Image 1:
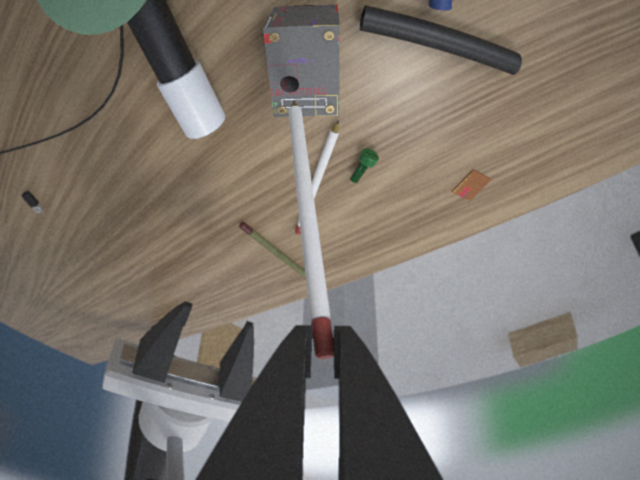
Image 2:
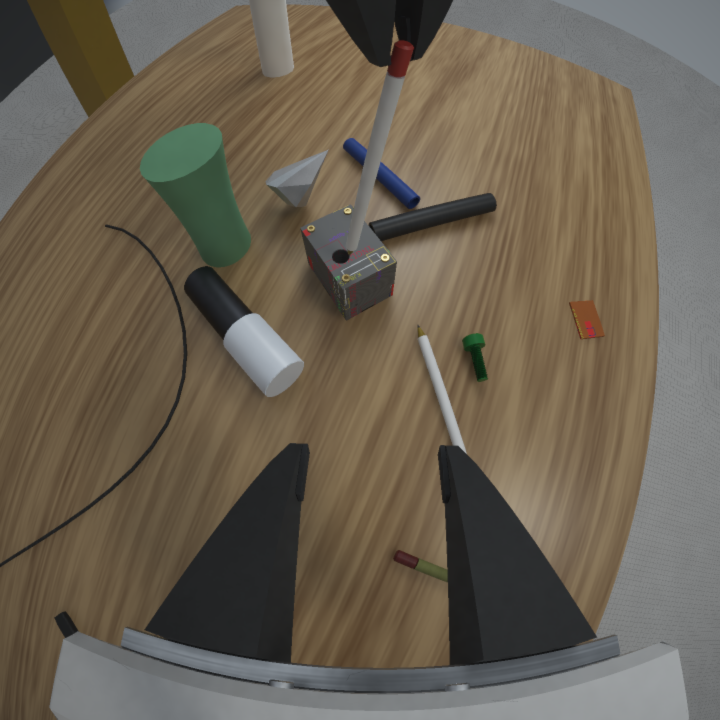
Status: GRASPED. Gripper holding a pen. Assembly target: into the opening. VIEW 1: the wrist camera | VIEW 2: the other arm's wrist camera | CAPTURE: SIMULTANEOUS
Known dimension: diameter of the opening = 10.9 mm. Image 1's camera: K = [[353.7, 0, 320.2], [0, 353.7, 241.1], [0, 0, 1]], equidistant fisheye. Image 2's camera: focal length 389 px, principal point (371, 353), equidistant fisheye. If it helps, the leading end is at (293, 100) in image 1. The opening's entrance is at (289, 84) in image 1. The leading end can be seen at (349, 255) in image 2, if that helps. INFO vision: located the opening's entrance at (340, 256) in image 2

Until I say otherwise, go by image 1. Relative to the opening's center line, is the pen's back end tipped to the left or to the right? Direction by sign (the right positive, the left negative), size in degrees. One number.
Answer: +9

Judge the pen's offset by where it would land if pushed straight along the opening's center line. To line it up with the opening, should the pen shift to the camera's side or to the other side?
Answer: the camera's side

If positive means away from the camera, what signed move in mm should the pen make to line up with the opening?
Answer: -5.9 mm

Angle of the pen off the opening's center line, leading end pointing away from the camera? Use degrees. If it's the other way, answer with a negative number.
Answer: -4

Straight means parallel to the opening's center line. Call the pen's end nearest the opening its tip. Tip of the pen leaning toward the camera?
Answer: Yes

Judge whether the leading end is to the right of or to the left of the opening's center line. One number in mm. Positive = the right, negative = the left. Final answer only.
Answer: +4.0

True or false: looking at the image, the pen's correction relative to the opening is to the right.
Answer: False
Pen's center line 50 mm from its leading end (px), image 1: (301, 162)
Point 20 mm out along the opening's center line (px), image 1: (285, 102)
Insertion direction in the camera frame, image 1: [0.02, -0.80, 0.60]
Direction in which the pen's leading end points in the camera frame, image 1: [-0.12, -0.85, 0.52]
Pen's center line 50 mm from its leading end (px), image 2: (362, 201)
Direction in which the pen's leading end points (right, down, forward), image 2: [-0.18, 0.34, 0.92]
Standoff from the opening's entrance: 6.7 mm
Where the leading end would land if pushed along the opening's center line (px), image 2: (349, 261)
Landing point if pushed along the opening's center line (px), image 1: (294, 94)

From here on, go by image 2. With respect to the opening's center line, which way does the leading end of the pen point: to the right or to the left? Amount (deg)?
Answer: Left, 10 degrees

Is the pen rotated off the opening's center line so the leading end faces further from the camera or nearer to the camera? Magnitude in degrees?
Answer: Further, 1 degree
